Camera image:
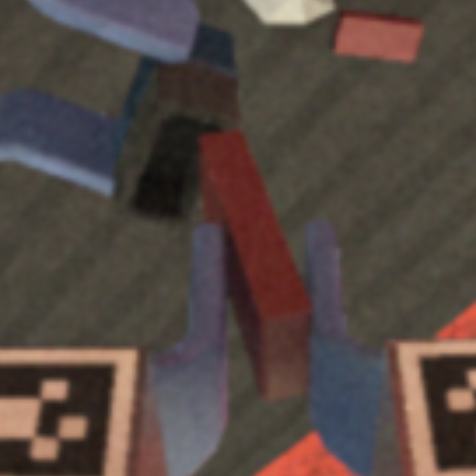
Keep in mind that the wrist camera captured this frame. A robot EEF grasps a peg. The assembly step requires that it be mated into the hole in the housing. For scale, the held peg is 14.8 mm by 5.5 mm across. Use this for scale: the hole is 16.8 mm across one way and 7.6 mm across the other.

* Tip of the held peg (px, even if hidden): (221, 174)
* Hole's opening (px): (174, 171)
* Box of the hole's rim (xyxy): [127, 113, 224, 223]
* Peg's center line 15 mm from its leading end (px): (252, 261)
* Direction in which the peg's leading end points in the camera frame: [-0.25, -0.67, 0.70]
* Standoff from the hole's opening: 5.4 mm
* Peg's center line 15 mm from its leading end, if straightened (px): (226, 257)
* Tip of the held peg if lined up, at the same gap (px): (174, 197)
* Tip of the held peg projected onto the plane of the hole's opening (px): (219, 148)
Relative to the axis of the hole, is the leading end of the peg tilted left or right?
Left
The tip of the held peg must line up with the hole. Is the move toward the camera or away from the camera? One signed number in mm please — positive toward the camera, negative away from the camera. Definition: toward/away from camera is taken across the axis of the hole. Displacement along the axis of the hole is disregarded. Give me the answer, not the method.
-3.4
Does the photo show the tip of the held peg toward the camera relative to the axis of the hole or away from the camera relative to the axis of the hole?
Toward
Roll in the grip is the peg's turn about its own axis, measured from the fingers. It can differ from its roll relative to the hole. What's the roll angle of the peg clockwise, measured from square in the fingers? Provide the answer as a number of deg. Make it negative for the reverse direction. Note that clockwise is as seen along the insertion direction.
1
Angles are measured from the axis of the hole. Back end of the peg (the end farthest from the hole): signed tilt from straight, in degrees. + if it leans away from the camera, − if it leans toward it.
4°
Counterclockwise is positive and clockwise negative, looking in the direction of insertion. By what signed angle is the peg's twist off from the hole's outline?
+23°
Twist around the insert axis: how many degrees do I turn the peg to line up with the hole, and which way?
23°, clockwise
